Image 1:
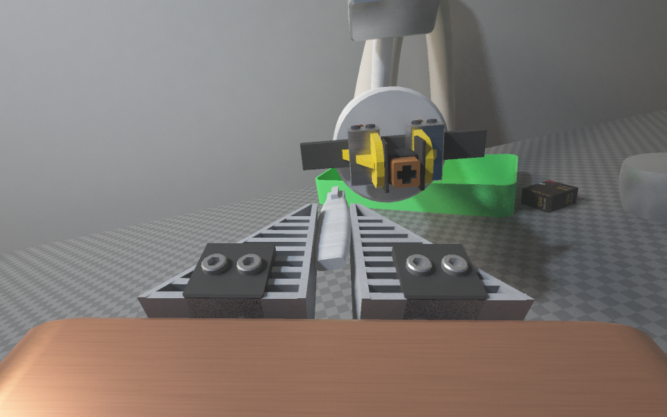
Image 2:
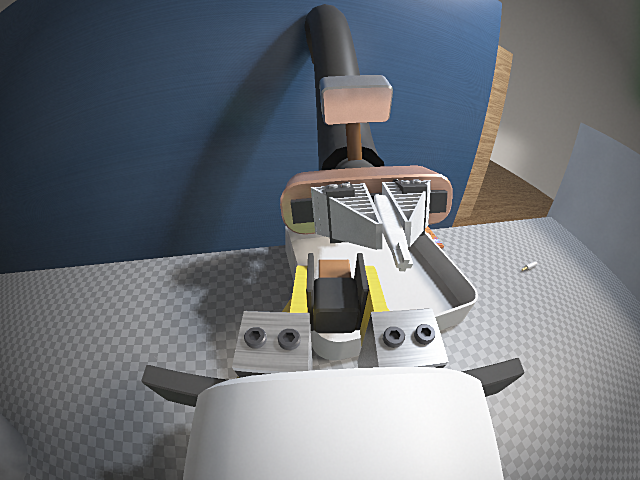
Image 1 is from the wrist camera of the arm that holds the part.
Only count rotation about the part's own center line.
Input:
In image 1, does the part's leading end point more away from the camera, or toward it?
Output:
Away
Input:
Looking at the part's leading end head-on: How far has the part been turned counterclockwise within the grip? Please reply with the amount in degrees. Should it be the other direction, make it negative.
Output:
-10
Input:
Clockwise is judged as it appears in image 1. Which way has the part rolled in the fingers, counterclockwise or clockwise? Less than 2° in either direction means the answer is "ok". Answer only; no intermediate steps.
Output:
Counterclockwise
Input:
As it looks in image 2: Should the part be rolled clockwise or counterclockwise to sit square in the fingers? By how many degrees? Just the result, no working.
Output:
10° counterclockwise
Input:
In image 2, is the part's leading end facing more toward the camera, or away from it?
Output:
Toward
